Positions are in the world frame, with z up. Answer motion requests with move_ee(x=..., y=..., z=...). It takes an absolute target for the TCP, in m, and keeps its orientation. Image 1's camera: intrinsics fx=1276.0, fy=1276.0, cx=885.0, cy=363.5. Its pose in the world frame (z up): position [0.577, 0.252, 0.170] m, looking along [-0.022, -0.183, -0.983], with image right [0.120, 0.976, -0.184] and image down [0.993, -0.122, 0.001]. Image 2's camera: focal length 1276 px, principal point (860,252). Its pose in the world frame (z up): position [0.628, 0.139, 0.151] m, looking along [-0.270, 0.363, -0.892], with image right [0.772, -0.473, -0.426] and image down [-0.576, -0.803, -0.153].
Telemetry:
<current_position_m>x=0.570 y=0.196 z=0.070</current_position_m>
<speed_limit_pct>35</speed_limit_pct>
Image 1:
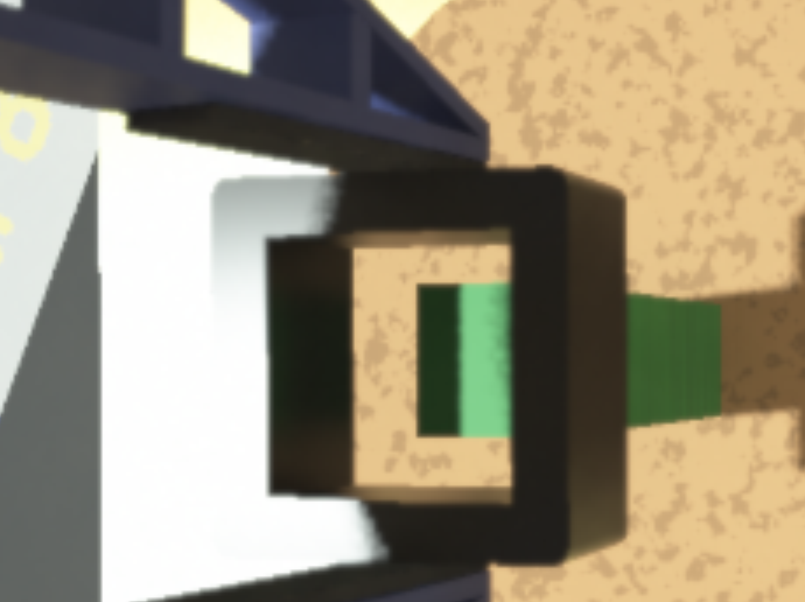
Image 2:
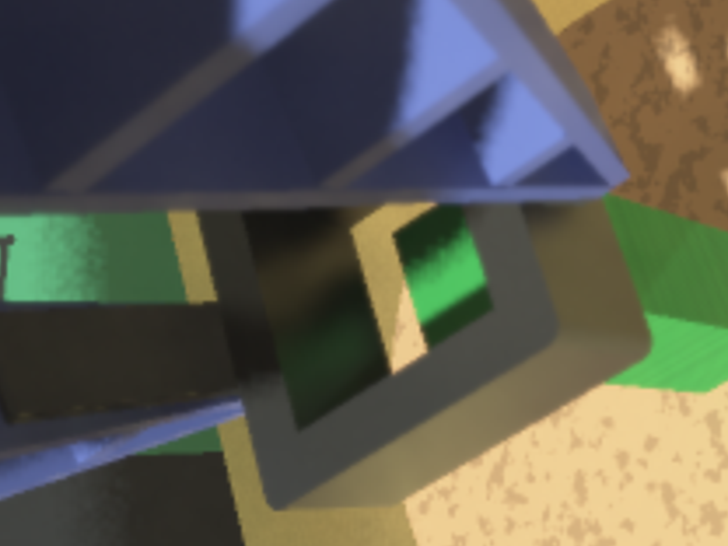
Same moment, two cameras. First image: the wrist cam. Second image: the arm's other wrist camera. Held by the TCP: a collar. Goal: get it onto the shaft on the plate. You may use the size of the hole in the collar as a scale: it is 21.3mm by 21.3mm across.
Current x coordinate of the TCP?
0.570

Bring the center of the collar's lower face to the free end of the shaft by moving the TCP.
move_ee(x=0.570, y=0.198, z=0.069)

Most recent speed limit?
35%
